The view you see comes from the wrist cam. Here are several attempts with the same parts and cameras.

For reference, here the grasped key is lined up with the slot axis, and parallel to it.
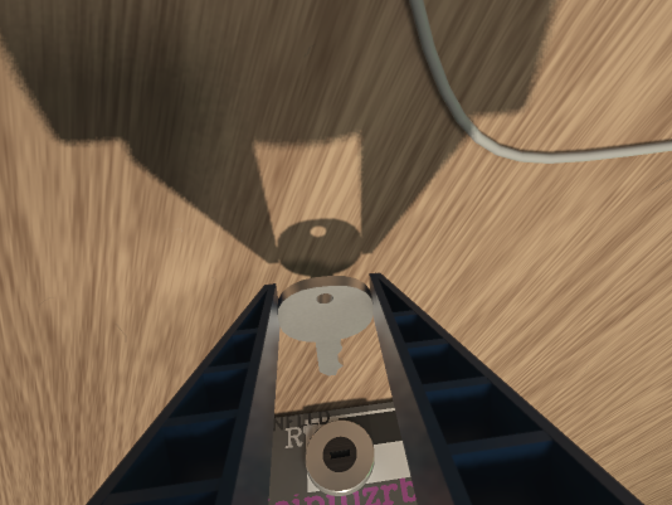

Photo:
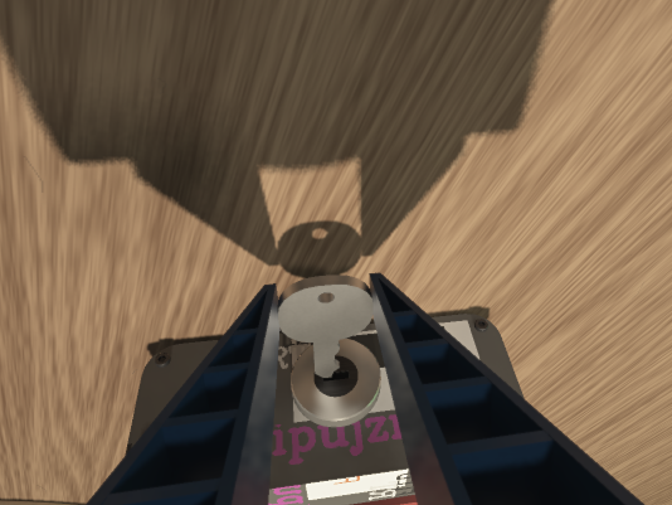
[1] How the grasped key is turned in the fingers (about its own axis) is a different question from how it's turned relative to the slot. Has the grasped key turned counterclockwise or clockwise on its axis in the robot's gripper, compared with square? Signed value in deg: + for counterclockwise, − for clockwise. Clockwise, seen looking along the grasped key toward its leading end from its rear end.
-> 1
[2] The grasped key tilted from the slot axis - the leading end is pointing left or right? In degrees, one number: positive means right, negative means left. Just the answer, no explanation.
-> -1
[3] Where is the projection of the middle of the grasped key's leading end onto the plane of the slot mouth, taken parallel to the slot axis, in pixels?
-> (327, 377)

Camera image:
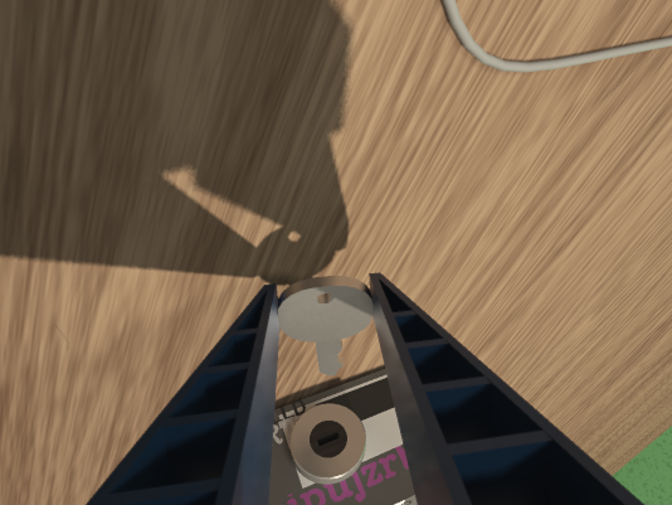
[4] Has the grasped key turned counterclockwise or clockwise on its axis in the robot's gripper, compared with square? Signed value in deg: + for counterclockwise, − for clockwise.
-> 0
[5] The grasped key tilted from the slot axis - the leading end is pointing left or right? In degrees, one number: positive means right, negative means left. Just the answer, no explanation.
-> 4
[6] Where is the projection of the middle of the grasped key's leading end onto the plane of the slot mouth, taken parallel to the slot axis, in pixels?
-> (328, 438)

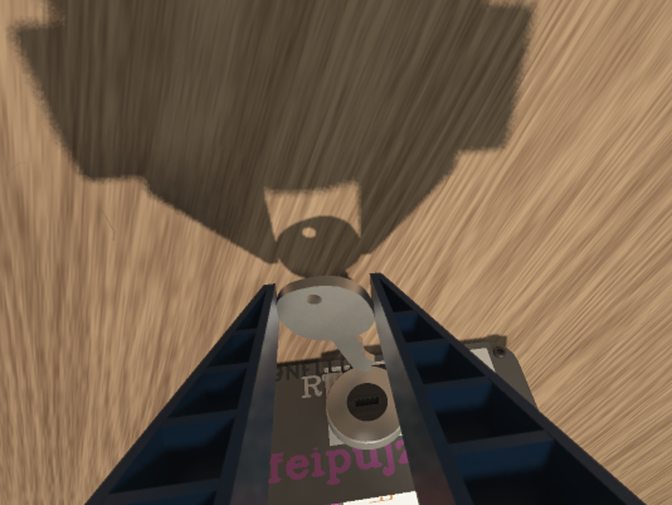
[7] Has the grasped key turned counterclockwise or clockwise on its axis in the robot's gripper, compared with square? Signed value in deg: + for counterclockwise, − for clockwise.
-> -10
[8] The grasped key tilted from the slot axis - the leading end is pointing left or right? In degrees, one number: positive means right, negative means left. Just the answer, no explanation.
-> 20
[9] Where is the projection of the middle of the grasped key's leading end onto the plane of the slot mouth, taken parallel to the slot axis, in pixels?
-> (369, 405)

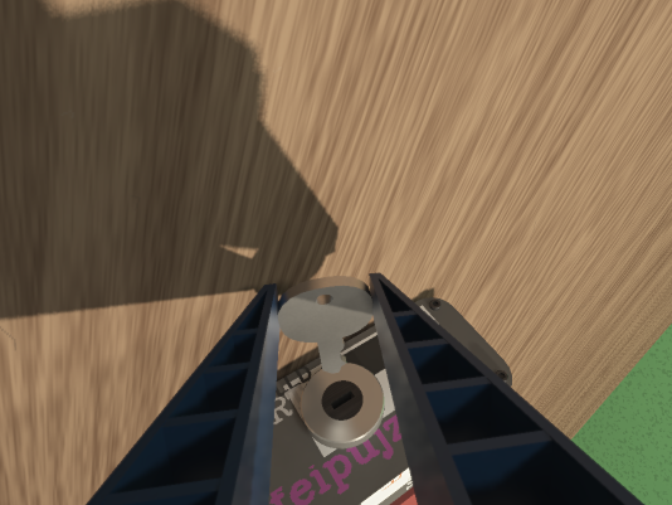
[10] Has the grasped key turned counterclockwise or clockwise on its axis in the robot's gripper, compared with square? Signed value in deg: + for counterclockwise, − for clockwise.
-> 4
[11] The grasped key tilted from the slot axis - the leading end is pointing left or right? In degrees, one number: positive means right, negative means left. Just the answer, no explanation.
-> 2
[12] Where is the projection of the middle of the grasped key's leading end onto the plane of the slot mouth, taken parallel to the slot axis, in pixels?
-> (337, 396)

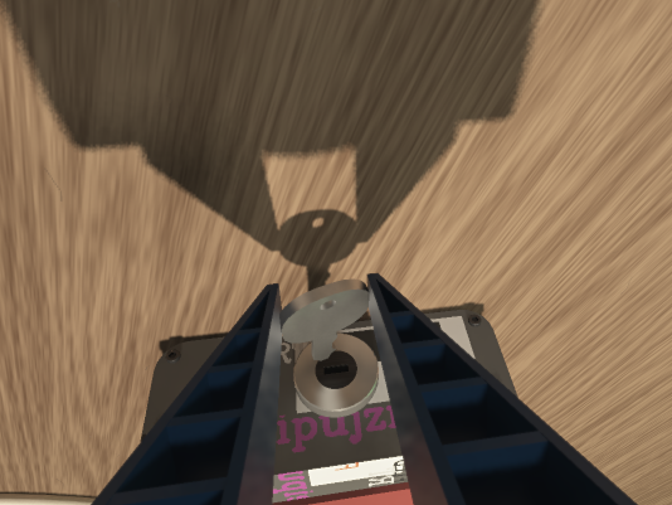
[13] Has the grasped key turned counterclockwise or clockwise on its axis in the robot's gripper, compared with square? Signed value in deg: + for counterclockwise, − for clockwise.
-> 16
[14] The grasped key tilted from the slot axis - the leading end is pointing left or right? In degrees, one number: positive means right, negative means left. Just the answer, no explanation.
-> -3
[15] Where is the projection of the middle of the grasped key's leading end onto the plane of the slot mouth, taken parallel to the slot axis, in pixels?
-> (325, 369)

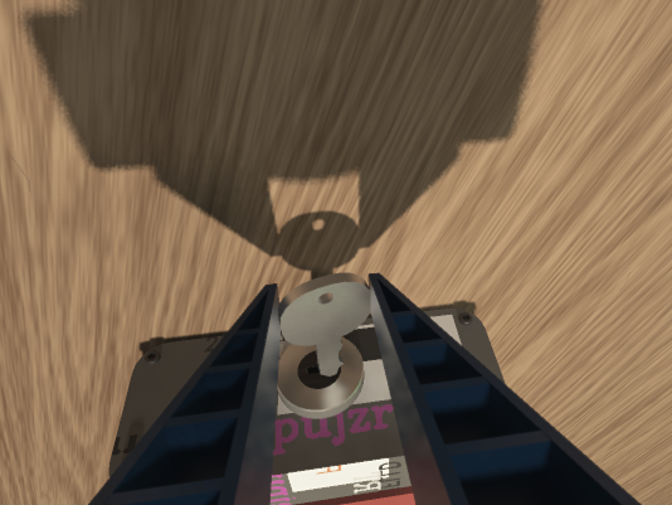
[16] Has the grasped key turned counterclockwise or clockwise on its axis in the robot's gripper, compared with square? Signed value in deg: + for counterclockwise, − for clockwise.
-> 13
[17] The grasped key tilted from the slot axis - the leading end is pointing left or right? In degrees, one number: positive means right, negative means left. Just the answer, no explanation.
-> -1
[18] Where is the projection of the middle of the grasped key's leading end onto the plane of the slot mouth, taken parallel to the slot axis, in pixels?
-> (332, 376)

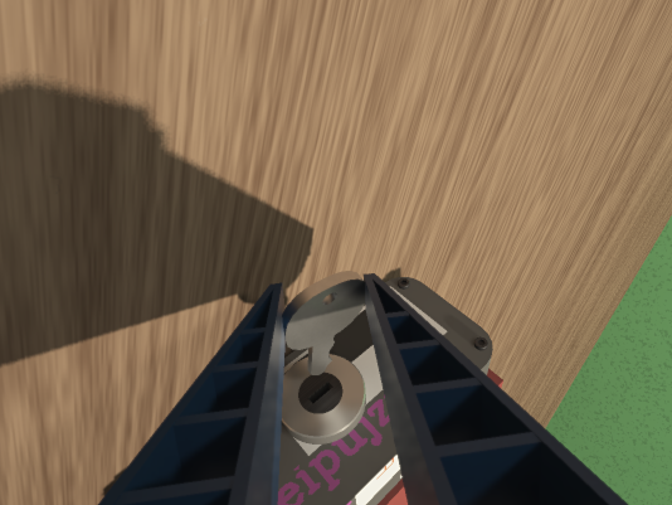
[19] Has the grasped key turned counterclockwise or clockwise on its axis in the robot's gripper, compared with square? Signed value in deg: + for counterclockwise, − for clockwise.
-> 27
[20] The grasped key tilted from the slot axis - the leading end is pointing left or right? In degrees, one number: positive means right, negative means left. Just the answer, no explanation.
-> -7
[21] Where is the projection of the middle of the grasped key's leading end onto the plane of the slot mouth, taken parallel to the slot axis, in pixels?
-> (321, 381)
